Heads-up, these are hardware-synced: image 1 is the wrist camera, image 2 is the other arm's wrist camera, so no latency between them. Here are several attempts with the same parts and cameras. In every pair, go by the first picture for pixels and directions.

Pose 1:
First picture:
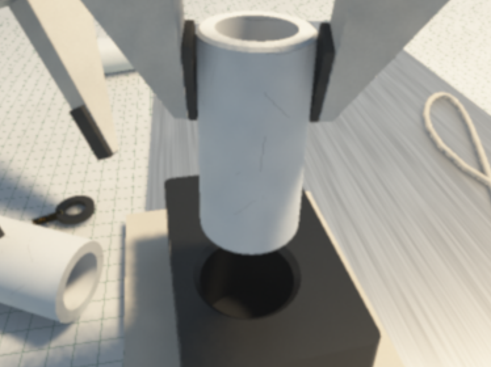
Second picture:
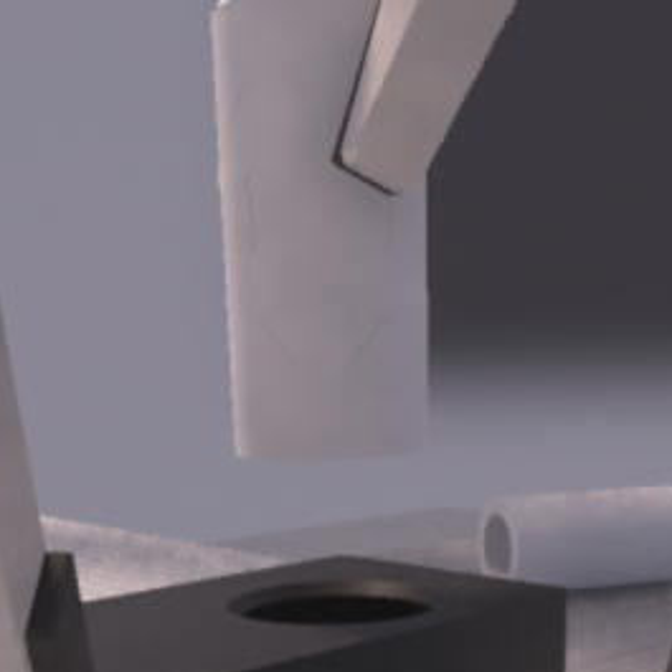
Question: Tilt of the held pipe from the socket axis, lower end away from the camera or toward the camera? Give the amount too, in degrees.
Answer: 0°
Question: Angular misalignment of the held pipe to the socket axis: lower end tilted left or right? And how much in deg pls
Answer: 0°
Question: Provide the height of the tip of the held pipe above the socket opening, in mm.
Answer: 22.5 mm

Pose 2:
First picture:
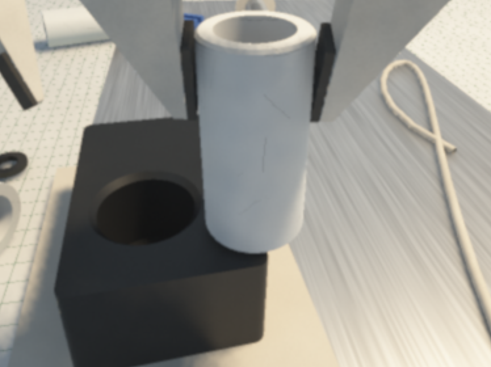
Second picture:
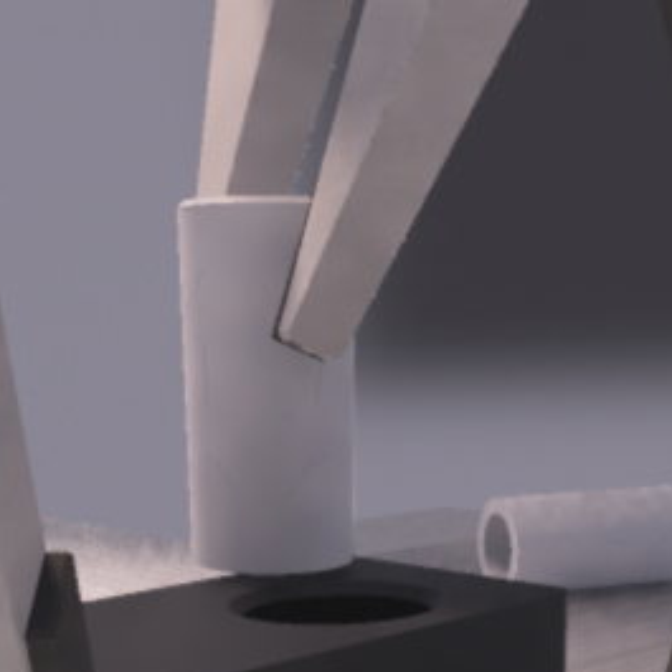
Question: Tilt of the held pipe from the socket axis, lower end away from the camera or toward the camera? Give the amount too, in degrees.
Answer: away, 1°
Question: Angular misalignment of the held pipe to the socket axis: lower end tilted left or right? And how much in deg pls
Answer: right, 2°
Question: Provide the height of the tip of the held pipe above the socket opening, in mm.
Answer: 1.6 mm

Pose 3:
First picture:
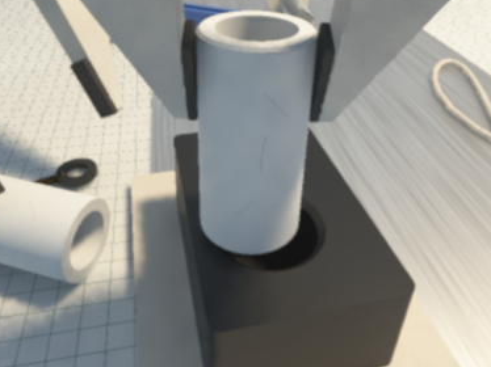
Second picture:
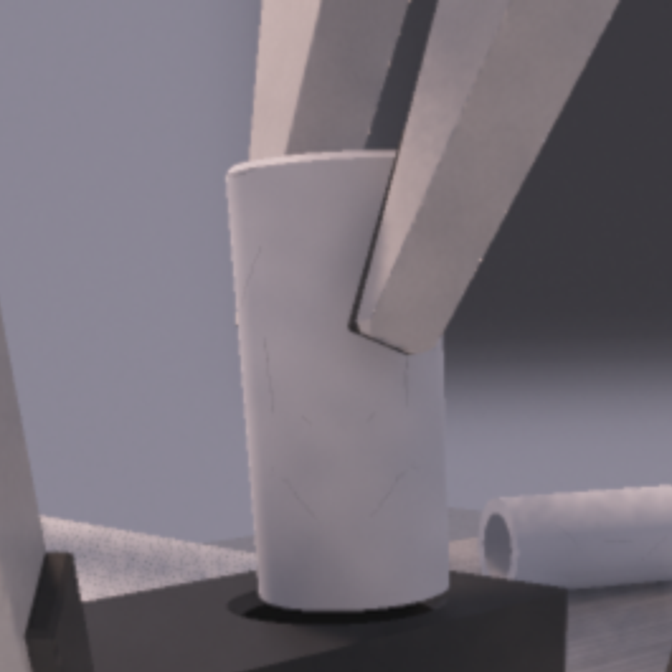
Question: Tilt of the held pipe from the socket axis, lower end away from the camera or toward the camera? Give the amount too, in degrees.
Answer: toward, 2°
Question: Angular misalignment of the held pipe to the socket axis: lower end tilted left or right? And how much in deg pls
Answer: right, 1°
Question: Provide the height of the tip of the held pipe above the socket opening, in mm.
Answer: 2.9 mm
